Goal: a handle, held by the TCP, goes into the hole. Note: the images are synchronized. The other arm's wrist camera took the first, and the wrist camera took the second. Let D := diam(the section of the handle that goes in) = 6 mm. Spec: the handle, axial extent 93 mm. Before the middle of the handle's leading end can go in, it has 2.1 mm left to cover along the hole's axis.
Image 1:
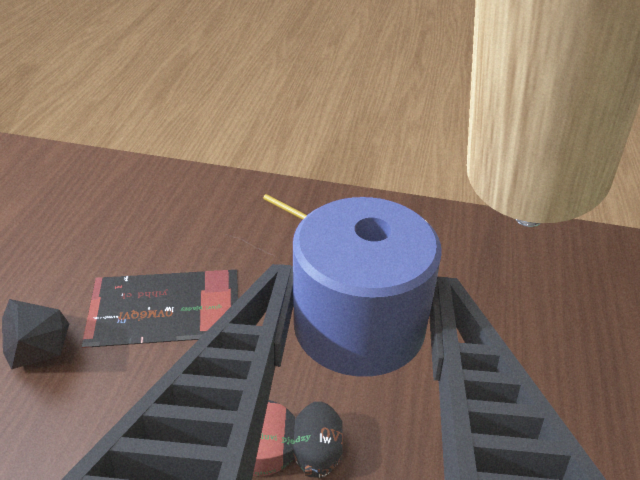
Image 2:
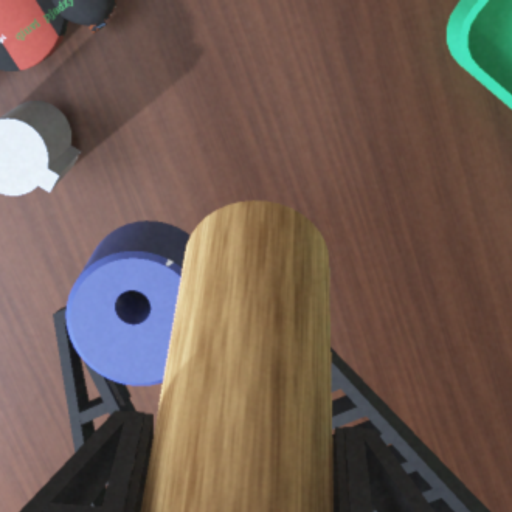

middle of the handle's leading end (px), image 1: (529, 215)
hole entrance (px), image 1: (372, 229)
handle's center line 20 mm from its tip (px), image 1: (542, 146)
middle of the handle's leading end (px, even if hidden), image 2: (259, 218)
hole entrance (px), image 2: (132, 307)
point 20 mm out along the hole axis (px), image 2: (117, 344)
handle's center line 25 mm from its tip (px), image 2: (253, 297)
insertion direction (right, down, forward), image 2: [0.10, -0.39, 0.91]
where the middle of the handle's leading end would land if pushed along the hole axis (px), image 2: (260, 215)
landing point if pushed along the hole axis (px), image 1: (526, 223)
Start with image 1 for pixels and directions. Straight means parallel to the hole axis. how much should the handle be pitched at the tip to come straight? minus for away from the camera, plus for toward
+16°
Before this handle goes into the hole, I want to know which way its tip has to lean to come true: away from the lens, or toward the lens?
Toward the lens
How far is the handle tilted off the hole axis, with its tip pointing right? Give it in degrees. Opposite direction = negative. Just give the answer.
6
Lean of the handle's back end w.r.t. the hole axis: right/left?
left
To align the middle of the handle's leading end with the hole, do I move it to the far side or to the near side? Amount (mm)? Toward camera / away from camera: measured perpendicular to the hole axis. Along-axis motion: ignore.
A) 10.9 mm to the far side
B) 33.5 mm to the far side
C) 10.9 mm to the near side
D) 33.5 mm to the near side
C
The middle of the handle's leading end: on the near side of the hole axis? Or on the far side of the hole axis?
far side
